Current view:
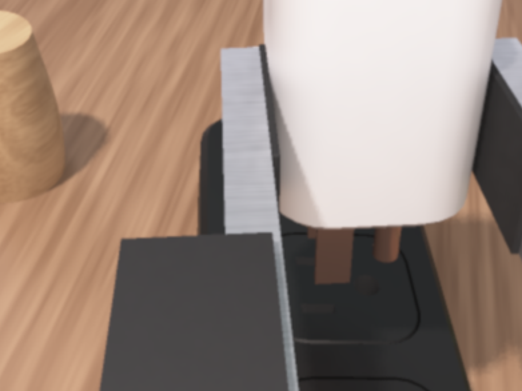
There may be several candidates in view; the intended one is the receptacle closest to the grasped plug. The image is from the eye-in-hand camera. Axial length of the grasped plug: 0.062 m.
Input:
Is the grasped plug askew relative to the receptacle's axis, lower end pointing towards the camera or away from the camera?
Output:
towards

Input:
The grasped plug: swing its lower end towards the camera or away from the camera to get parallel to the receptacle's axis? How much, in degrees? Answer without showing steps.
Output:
away, 4°
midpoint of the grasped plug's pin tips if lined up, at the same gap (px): [351, 232]

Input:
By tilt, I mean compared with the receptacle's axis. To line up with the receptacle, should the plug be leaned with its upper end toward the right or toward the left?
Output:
Its upper end should be leaned toward the right.
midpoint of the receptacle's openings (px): [339, 284]
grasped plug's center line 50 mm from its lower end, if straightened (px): [411, 32]

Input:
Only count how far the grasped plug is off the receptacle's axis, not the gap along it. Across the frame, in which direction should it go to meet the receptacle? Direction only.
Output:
left

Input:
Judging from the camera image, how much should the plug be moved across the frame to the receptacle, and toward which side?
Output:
2 mm toward the left
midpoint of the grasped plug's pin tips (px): [354, 257]
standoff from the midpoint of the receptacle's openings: 16 mm
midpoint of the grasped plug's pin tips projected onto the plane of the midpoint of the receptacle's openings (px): [341, 309]

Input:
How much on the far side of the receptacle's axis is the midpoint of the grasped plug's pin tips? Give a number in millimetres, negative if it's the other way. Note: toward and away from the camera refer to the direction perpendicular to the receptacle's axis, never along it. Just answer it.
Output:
-6

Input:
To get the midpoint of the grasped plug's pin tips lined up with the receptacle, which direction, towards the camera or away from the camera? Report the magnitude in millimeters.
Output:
away, 6 mm
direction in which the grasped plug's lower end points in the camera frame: [0.02, 0.82, 0.58]
